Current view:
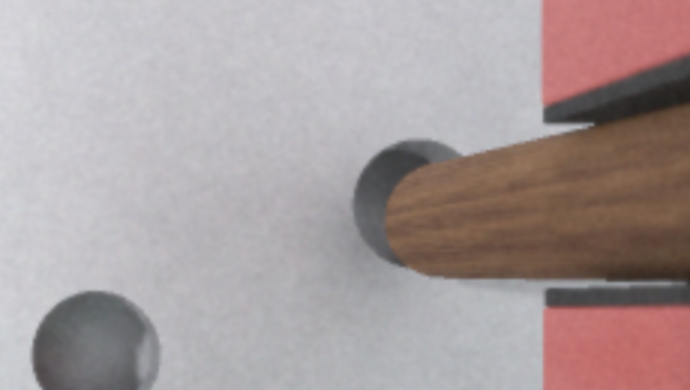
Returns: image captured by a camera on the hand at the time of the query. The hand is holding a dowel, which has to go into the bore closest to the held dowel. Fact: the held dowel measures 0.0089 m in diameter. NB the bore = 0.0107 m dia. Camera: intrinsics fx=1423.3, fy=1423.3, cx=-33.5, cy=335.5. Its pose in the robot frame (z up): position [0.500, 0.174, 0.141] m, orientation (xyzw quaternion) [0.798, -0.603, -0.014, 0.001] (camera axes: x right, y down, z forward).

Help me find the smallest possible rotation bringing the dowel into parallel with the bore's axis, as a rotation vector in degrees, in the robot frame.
[-1, 1, 0]
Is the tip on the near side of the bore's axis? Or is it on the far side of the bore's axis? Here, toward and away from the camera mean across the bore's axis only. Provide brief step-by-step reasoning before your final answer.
Tip at [442, 220], bore at [418, 204]
Gap along the axis ≈ 7.8 mm
Pushed straight in, it lands at [412, 226]
Its miss has a component of 10.0 px to the near side
Scale that way ≈ 12.21 px/mm
Offset = 10.0 / 12.21 = 0.8 mm
=> near side
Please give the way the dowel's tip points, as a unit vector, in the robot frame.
[0.02, 0.02, -1.00]
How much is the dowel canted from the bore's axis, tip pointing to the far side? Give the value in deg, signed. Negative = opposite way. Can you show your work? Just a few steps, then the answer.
If it were straight, the dowel would be seen about 18° from end-on
It's seen about 18° from end-on
Its back end leans 18 - 18 = 0°
=> 0
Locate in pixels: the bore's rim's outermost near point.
[354, 218]
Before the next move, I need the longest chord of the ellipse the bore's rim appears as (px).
131 px
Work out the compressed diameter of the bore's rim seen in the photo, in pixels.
129 px
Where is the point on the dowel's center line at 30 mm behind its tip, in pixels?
[615, 201]
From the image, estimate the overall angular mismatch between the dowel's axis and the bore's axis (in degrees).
2°
